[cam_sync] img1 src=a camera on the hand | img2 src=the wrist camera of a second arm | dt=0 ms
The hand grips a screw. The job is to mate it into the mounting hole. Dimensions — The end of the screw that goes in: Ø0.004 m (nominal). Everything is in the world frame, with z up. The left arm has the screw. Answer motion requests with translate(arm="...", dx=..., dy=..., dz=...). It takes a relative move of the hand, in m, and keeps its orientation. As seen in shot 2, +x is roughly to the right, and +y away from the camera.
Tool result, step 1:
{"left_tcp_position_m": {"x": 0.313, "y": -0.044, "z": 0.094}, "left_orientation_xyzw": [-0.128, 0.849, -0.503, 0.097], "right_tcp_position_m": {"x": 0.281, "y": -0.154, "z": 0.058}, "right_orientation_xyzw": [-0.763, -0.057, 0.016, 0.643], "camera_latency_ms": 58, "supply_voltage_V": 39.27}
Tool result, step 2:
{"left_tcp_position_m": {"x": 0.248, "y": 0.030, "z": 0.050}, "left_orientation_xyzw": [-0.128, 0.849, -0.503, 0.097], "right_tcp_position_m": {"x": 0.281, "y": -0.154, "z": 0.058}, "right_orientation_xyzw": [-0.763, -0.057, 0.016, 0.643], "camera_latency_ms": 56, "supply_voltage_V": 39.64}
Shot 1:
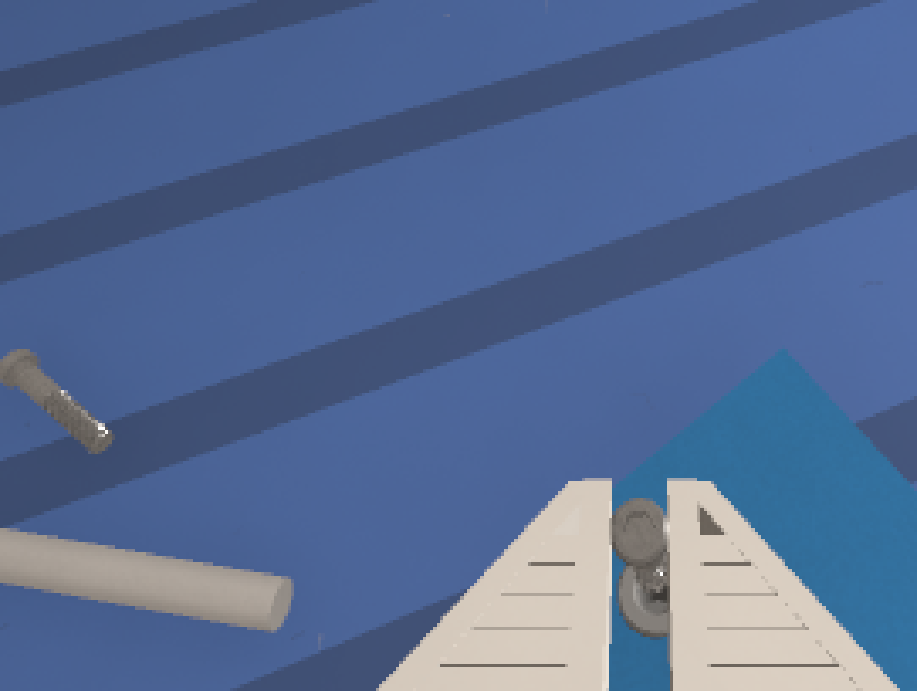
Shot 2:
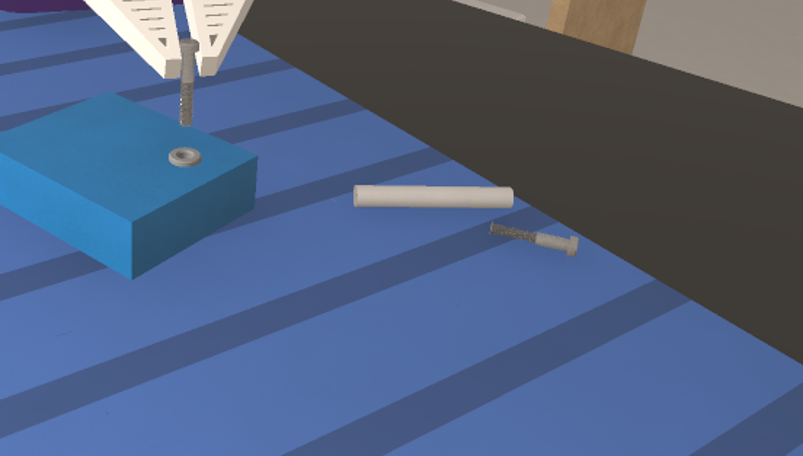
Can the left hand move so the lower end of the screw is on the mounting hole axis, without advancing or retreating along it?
translate(arm="left", dx=0.000, dy=-0.001, dz=0.000)
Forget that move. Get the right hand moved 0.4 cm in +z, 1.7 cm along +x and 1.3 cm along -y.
translate(arm="right", dx=0.017, dy=-0.013, dz=0.004)
